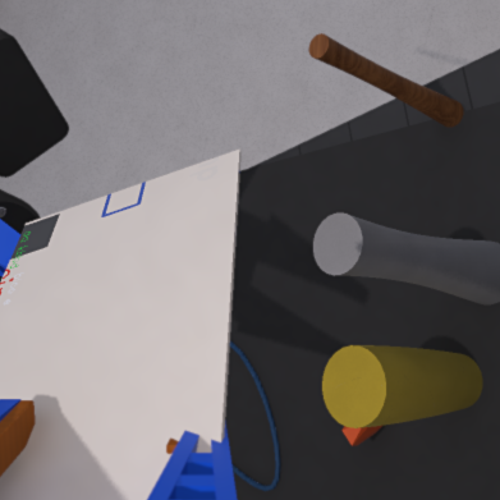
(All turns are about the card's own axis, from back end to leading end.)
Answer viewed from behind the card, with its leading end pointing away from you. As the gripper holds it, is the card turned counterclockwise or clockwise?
counterclockwise
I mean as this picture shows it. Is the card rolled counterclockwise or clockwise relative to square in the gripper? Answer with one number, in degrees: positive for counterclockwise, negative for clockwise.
20
